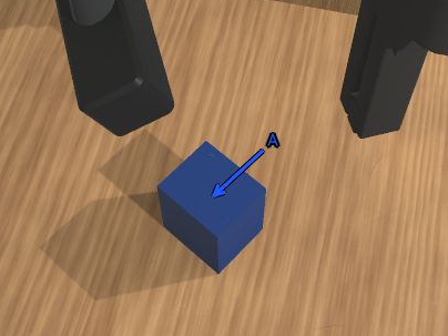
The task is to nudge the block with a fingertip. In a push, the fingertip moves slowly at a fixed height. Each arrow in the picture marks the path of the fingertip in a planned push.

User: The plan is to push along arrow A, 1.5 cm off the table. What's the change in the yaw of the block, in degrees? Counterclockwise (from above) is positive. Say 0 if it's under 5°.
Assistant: 15
